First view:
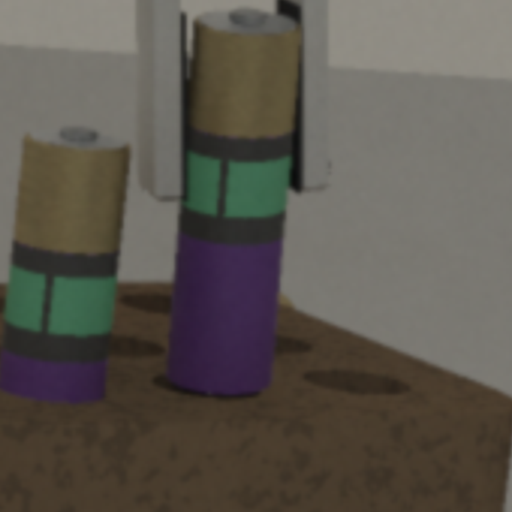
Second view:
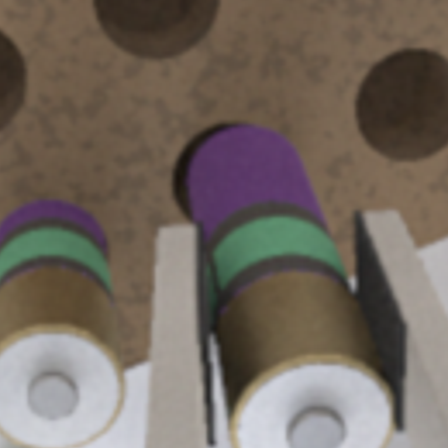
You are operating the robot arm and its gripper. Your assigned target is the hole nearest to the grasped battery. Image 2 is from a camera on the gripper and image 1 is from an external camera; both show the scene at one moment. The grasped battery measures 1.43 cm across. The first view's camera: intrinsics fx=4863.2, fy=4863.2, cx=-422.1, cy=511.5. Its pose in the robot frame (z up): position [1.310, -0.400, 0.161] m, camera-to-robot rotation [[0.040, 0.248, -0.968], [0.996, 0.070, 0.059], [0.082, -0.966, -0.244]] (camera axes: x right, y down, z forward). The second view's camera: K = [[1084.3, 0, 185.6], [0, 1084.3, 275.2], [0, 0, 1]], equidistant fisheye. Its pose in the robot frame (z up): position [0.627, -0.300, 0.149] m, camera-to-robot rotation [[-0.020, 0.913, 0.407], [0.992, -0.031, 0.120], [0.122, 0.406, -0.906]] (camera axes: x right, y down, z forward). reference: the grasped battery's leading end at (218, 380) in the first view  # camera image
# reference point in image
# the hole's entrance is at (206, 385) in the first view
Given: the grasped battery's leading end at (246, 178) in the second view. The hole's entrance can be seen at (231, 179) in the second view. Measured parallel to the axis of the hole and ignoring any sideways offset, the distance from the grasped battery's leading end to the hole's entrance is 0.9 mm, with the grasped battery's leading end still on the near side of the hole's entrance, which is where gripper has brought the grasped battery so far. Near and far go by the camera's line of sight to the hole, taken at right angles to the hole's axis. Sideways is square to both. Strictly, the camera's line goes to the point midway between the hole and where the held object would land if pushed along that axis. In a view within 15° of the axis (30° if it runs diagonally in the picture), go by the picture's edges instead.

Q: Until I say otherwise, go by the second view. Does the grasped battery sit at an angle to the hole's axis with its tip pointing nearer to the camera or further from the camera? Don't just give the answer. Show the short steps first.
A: If it were straight, the grasped battery would be seen about 22° from end-on
It's seen about 25° from end-on
Its rear end leans 25 - 22 = 3° further from the camera, so its tip points nearer to the camera
So: Nearer
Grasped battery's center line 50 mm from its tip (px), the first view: (247, 21)
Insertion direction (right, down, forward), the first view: [-0.08, 0.97, 0.24]
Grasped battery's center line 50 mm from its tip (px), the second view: (314, 427)
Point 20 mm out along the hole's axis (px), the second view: (261, 240)
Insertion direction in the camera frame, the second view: [-0.12, -0.41, 0.91]
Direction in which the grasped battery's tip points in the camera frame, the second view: [-0.07, -0.49, 0.87]
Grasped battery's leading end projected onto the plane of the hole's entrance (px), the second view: (244, 176)
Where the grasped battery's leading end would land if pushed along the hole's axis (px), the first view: (217, 386)
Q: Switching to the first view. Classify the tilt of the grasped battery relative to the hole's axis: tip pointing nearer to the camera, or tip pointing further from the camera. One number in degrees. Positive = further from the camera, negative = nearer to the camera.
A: 6
